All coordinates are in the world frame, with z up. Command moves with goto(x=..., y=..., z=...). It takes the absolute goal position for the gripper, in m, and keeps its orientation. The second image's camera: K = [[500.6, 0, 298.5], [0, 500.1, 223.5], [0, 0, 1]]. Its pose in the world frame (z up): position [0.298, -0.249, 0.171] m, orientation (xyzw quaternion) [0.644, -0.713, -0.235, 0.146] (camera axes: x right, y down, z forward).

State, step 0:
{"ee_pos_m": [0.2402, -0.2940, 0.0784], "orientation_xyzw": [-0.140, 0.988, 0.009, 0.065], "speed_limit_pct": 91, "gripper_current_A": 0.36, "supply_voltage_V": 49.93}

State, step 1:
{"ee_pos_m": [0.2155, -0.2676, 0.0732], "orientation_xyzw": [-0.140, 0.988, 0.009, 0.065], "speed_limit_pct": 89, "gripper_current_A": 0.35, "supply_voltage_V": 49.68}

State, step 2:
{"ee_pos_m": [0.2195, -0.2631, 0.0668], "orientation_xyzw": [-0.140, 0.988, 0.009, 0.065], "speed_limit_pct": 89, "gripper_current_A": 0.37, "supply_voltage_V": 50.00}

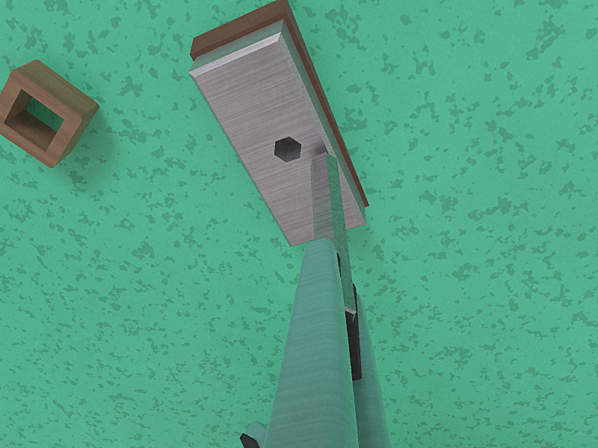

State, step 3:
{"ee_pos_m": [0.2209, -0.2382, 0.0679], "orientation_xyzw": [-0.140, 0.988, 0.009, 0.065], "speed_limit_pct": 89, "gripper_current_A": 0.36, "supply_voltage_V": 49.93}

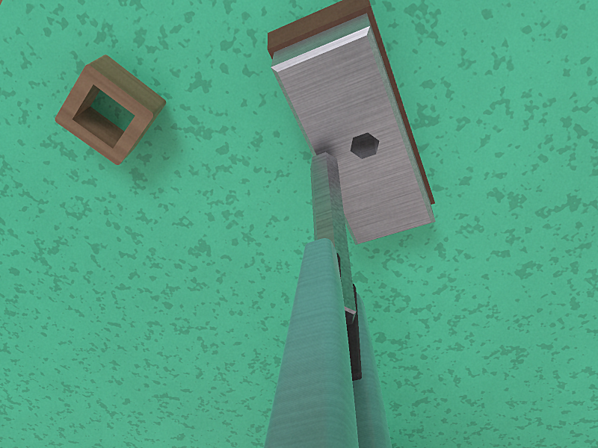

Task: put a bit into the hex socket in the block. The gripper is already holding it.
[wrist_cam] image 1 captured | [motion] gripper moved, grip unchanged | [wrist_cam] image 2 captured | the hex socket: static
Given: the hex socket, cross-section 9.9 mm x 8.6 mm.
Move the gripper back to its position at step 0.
goto(x=0.2402, y=-0.2940, z=0.0784)
